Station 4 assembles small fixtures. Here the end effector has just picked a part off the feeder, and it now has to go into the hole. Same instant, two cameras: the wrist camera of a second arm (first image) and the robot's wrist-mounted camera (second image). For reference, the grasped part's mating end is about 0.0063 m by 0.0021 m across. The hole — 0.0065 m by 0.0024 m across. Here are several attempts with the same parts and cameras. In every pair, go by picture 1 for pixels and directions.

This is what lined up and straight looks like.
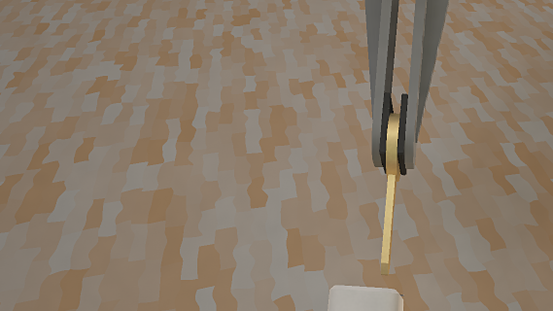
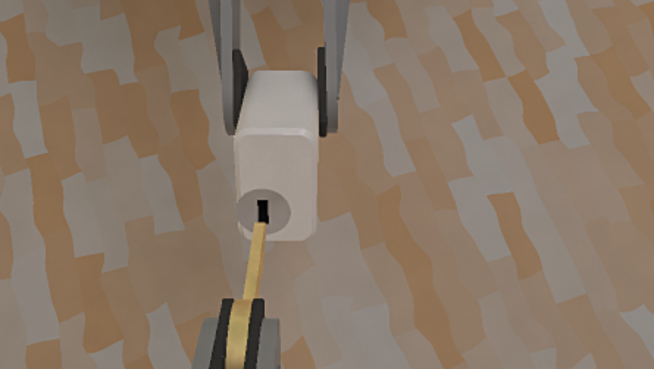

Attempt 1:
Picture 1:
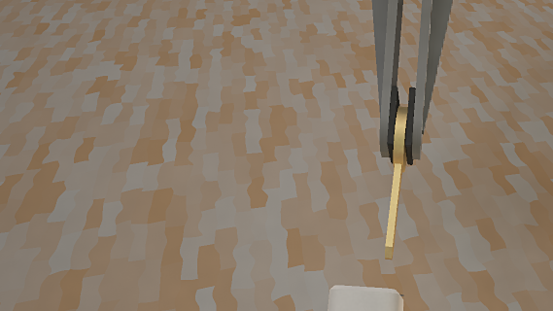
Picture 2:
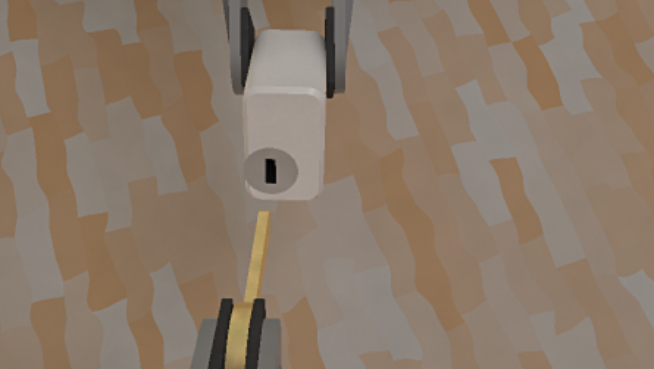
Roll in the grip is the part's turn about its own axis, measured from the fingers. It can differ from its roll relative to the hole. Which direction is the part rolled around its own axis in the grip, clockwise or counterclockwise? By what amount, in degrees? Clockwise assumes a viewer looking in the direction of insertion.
0 deg
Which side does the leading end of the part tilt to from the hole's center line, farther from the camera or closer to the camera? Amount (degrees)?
3 deg closer
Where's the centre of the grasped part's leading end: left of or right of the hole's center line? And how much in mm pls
1 mm right
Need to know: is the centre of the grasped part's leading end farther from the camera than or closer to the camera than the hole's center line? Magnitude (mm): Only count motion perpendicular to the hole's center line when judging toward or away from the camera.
4 mm farther
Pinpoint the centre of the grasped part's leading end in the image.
x=388, y=258
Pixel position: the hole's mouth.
x=383, y=294

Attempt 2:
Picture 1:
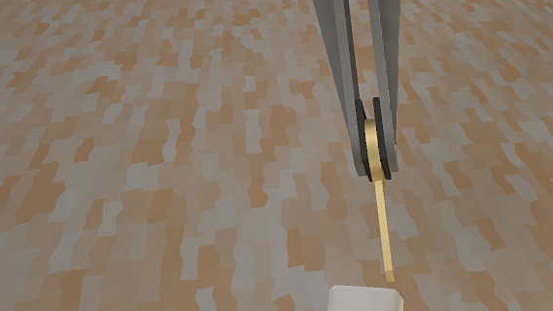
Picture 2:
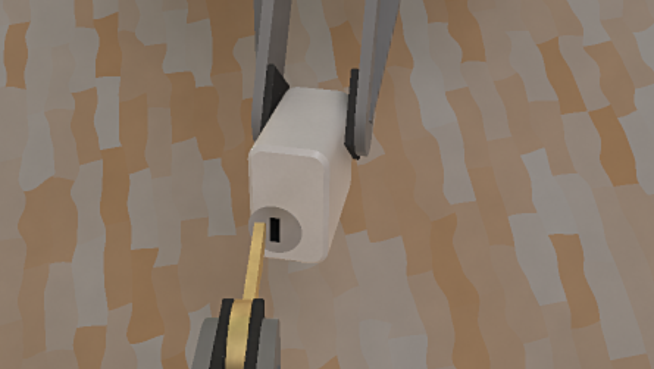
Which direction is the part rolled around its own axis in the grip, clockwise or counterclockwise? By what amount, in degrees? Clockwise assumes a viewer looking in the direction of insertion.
0 deg
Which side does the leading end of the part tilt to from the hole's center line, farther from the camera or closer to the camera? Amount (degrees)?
2 deg closer
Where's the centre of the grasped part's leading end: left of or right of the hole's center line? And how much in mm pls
2 mm right
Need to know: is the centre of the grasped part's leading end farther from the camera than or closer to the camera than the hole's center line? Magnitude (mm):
3 mm closer
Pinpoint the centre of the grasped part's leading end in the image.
x=390, y=282
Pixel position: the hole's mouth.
x=383, y=294

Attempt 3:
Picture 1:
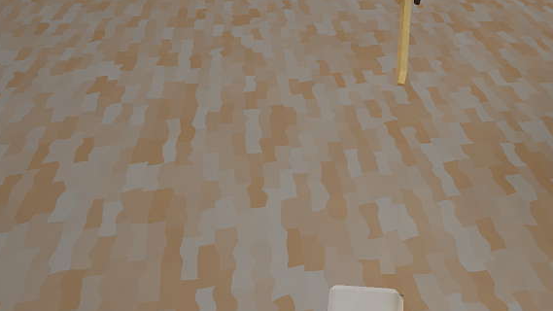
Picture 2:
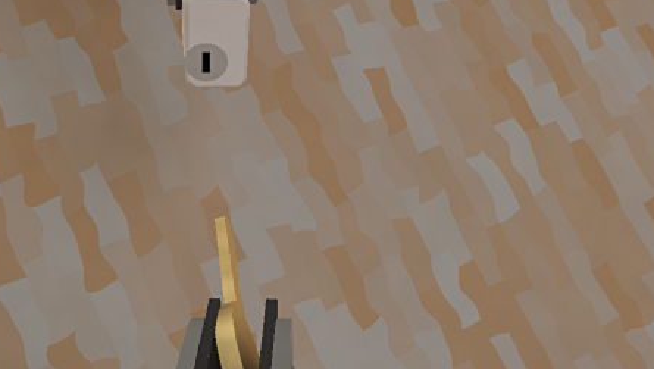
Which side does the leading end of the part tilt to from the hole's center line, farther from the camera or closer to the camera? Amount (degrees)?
3 deg farther
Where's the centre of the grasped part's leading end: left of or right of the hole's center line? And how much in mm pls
0 mm
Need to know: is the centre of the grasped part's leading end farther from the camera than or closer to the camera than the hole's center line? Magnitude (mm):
2 mm farther
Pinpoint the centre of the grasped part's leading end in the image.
x=400, y=84
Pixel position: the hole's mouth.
x=383, y=294

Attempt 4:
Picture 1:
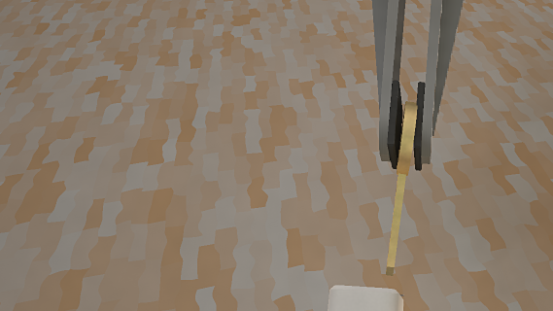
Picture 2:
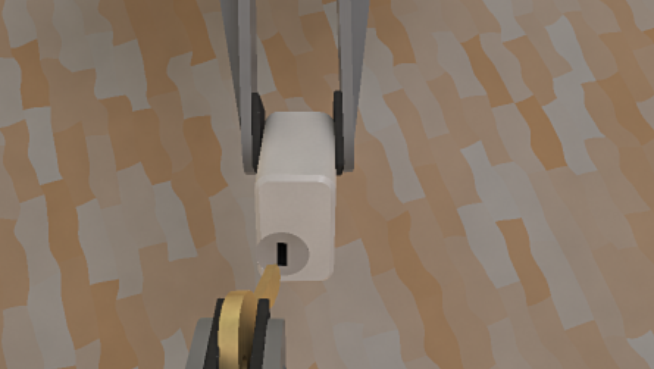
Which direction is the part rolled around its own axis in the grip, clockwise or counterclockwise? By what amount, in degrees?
6 deg counterclockwise
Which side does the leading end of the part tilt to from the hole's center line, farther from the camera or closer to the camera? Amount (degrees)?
20 deg farther
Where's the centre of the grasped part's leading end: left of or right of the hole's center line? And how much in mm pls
1 mm right
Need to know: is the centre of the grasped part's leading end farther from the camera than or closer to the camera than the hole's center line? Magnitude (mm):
1 mm farther
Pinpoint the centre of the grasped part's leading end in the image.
x=389, y=274
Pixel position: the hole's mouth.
x=383, y=294
